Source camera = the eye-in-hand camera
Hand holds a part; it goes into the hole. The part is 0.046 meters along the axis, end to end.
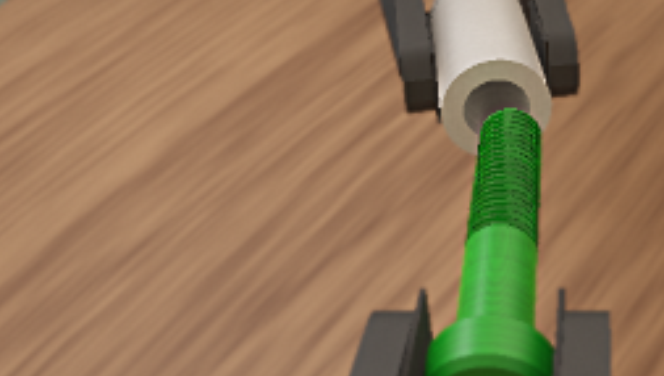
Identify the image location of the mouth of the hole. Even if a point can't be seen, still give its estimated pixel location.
(496, 109)
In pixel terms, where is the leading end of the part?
(511, 134)
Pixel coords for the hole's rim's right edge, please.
(529, 102)
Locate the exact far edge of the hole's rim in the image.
(503, 138)
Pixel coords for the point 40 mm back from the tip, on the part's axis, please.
(492, 359)
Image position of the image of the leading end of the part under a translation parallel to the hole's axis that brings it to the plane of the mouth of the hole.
(503, 102)
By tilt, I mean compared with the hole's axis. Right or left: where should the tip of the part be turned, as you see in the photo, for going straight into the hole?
left
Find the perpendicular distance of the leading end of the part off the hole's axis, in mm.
1 mm
